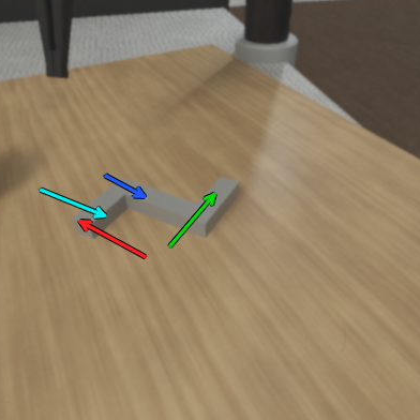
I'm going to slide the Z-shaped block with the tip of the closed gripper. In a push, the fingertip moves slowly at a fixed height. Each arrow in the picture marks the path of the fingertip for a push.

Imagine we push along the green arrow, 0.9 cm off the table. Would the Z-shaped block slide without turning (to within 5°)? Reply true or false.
false
